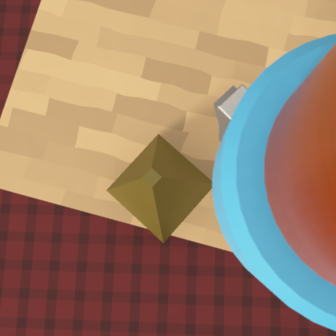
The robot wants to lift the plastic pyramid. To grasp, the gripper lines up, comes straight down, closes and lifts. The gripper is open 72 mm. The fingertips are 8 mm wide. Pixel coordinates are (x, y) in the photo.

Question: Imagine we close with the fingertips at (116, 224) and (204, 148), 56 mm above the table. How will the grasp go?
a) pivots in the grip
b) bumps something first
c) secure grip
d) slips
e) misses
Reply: c
